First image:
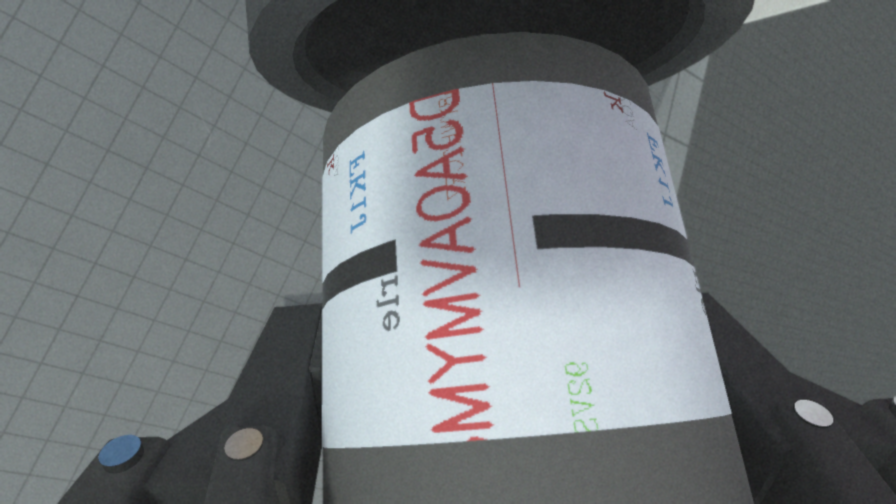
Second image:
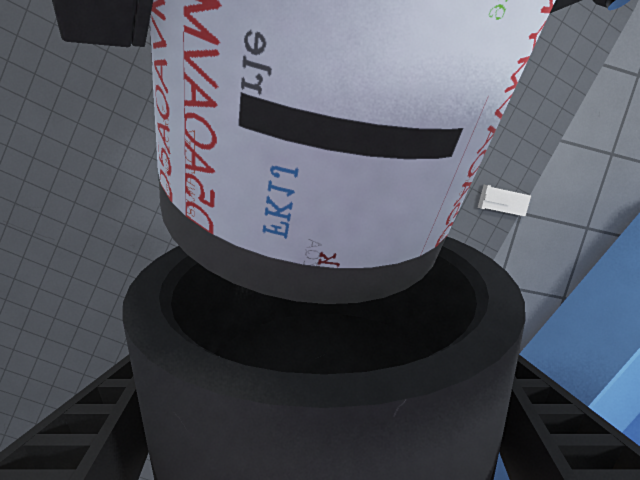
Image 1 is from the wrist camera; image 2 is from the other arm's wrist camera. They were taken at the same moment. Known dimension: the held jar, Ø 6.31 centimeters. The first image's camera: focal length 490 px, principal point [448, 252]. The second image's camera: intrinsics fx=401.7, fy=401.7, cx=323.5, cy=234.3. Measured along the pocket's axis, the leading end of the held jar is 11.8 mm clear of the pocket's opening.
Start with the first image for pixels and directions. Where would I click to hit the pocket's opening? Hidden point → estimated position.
[491, 65]
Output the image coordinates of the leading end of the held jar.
[483, 141]
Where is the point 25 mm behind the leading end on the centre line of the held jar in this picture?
[498, 258]
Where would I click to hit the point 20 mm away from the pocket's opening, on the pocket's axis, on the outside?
[498, 174]
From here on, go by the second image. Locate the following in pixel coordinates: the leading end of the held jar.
[305, 210]
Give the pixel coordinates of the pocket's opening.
[323, 271]
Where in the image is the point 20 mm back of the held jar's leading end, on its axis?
[321, 130]
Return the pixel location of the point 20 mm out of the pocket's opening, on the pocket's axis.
[323, 184]
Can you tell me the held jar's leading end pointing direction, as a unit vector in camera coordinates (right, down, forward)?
[-0.19, 0.80, 0.58]
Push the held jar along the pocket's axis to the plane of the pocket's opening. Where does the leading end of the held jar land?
[306, 257]
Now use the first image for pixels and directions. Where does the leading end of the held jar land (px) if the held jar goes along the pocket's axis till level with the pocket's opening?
[479, 82]
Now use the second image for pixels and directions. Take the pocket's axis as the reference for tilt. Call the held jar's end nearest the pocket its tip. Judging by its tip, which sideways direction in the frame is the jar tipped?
Left
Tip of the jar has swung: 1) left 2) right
1
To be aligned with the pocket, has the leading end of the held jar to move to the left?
no
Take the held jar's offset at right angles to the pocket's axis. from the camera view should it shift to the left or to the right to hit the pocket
to the right
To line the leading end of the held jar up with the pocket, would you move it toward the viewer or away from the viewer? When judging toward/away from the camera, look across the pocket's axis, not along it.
toward
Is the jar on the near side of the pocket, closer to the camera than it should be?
No
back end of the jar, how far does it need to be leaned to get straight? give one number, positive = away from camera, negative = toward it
+16°
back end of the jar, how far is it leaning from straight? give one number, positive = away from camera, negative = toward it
-16°
